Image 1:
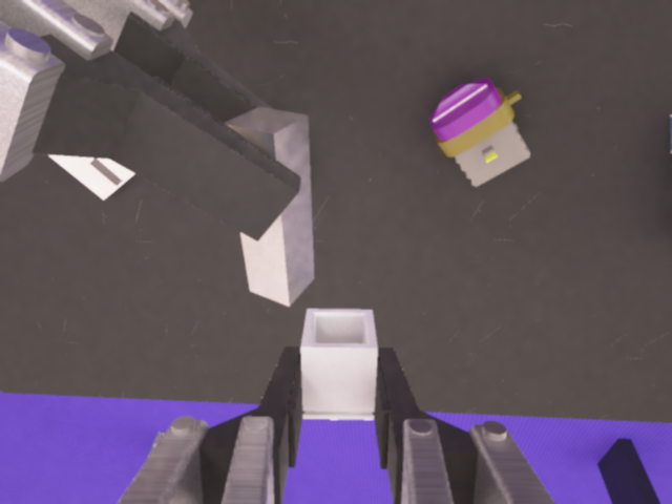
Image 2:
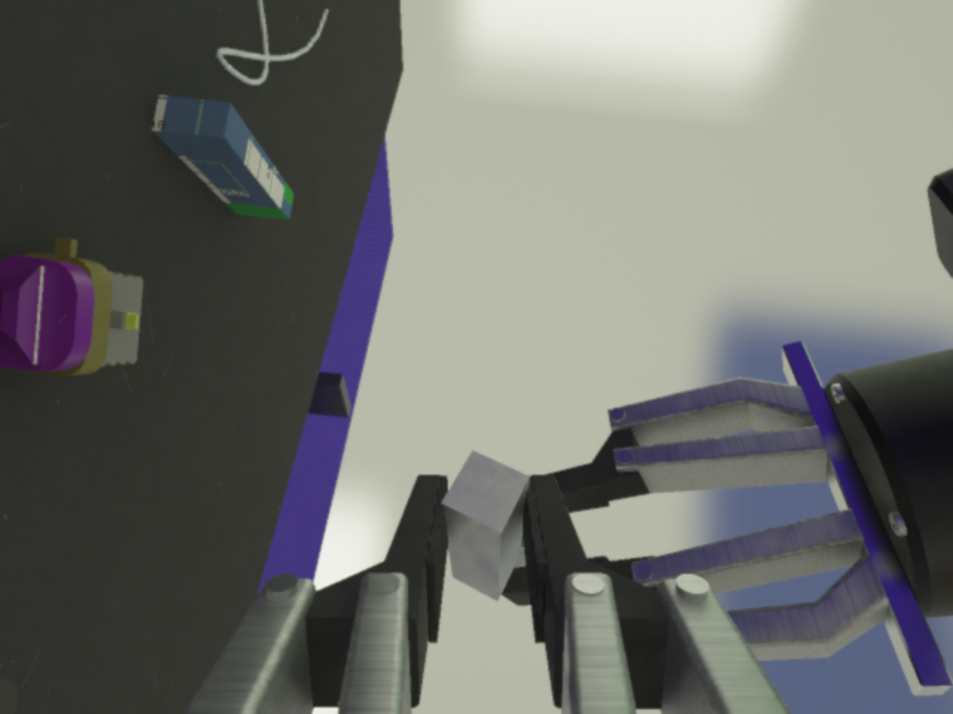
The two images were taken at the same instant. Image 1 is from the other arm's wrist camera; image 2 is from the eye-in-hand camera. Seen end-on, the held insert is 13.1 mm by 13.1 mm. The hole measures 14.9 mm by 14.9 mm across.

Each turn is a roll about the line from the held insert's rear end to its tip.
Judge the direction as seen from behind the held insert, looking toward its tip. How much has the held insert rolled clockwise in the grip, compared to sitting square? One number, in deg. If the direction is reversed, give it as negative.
+27
